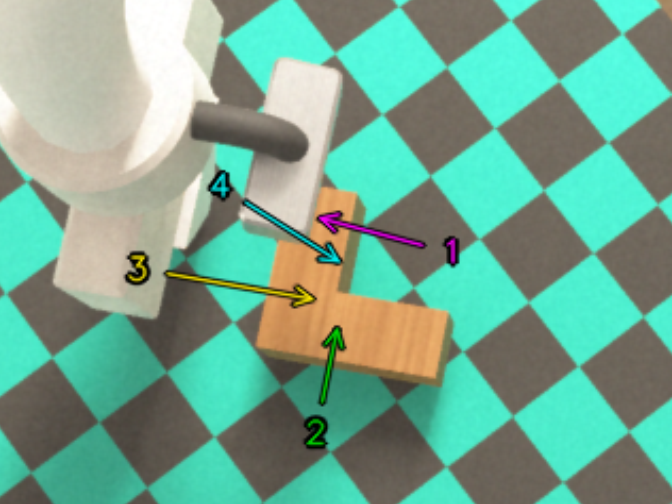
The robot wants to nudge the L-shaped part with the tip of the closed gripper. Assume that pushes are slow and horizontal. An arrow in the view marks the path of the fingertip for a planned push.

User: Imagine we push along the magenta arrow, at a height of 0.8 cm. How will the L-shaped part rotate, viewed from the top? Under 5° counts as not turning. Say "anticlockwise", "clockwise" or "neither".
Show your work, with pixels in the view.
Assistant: The push goes from (422, 245) to (320, 218).
In the view, it goes mostly left.
The center of mass is at (343, 301).
The push's line passes above the center of mass.
Pushing left, above the center of mass, turns it counterclockwise.
Answer: anticlockwise
